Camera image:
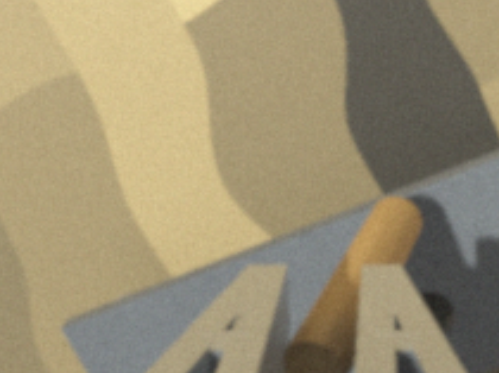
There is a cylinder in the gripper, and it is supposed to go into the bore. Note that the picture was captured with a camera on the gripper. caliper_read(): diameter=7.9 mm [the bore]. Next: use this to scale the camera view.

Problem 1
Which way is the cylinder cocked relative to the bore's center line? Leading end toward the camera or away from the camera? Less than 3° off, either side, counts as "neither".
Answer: neither
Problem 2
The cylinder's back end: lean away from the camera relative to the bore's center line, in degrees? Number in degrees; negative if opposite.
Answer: 0
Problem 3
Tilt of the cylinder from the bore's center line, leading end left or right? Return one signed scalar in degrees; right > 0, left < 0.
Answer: 14
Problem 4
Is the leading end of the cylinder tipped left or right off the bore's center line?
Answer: right
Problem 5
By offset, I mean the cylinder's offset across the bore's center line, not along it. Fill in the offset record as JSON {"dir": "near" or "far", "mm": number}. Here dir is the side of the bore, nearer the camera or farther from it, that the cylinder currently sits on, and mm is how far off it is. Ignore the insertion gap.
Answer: {"dir": "near", "mm": 19.7}
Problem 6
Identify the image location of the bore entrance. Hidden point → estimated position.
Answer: (428, 316)
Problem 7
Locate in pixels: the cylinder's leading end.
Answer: (396, 220)
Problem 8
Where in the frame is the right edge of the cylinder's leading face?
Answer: (421, 221)
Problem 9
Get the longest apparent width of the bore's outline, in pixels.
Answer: 53 px
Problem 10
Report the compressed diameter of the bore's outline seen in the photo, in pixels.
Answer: 46 px
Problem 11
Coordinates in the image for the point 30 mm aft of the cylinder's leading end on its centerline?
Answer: (331, 336)
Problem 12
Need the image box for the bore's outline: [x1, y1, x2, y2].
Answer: [401, 292, 454, 339]
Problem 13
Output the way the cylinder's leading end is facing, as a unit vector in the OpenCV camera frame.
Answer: [0.24, -0.33, 0.91]
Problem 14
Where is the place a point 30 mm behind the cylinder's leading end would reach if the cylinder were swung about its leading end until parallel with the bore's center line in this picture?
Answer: (399, 335)
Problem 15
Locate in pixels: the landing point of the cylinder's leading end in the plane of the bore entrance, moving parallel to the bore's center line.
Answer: (395, 196)
